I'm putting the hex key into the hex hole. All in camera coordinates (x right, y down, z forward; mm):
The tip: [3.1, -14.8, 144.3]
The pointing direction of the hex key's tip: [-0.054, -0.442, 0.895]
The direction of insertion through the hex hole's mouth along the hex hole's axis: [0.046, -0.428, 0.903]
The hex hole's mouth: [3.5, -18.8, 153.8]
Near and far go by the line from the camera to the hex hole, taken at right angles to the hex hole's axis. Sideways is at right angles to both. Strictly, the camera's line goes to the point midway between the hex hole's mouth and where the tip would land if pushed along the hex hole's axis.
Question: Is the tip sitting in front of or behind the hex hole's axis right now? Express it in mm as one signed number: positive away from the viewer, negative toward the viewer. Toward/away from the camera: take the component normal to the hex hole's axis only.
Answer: 0
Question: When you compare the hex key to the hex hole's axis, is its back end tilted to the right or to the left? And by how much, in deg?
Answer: Right, 6°
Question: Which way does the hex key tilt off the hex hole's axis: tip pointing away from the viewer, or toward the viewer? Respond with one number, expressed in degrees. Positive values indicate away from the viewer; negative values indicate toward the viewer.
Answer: -1
